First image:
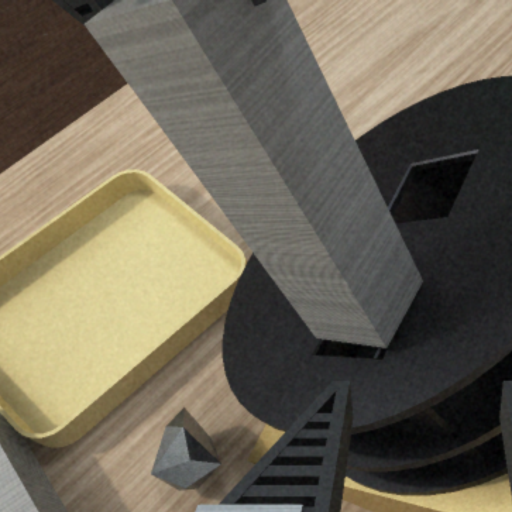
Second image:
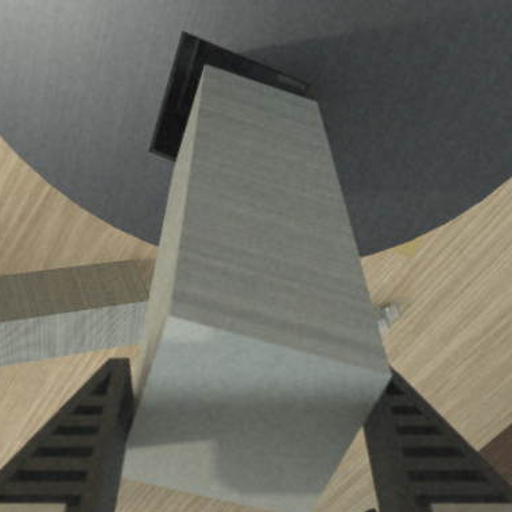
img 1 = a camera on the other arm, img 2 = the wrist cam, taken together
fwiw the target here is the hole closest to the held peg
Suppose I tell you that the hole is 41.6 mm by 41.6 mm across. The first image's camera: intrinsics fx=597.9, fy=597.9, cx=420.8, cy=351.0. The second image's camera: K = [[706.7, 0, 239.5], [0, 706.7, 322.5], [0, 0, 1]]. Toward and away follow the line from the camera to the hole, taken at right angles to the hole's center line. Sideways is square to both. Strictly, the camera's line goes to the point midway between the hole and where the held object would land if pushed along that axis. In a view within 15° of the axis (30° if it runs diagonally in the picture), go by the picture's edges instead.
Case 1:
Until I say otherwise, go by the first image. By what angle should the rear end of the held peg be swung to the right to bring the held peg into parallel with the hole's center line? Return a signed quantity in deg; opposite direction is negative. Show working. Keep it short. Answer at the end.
Leading end at [369, 309]
50 mm back along its center line: [315, 220]
If it were straight, that would be at [292, 231]
The difference has a component of 24.0 px to the right
At about 2.68 px/mm, that's 24.0 / 2.68 = 9.0 mm
Its rear end leans asin(9.0 / 50) = 10° that way, so its leading end points to the left
Answer: -10
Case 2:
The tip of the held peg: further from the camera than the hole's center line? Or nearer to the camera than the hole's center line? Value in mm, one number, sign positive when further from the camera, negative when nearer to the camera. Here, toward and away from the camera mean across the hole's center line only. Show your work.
The first image: leading end at [369, 309], hole at [365, 315]
The second image: leading end at [243, 137], hole at [226, 120]
Let g be the gap along the axis, d the offset away from the first image's camera, and s the offset to the right in the first image
s ≈ 3.2 mm
In the first image it looks 0.7 mm out along the axis: 0.81 g + 0.58 d = 0.7
In the second image it looks 7.4 mm across the axis (right is positive): -0.92 d + 0.38 s = 7.4
Solving: g = 5.7 mm, d = -6.7 mm
Answer: -6.7
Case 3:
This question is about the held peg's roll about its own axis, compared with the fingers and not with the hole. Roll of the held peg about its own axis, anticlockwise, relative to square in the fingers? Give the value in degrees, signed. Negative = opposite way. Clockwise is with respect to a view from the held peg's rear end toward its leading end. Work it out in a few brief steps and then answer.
Across its leading end, its midline runs from [350, 342] to [387, 278]
Square in the fingers, that would run from [362, 342] to [376, 279]
So it's rolled about 18° clockwise
Answer: -18
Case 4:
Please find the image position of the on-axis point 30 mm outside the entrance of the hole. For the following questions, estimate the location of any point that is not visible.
[323, 273]
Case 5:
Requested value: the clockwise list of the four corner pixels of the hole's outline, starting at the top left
[351, 280], [418, 276], [381, 357], [314, 353]
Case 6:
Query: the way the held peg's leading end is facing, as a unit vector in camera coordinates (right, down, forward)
[0.34, 0.61, 0.71]
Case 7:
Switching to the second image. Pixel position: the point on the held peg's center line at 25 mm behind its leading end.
[243, 168]
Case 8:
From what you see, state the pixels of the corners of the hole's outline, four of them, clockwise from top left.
[184, 34], [308, 87], [262, 195], [151, 150]
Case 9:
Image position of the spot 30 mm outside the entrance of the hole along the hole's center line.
[205, 159]
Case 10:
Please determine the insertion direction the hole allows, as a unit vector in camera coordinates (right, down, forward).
[0.19, -0.61, 0.77]
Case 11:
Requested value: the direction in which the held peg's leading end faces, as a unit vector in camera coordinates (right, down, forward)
[0.00, -0.58, 0.82]
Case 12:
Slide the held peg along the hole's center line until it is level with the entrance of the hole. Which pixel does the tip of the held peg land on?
[246, 130]
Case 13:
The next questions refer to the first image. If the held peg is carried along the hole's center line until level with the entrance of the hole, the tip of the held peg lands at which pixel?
[377, 317]
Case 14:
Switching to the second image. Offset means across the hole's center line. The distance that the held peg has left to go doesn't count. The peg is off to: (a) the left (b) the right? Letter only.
b
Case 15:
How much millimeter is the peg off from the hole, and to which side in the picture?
7.5 mm to the right
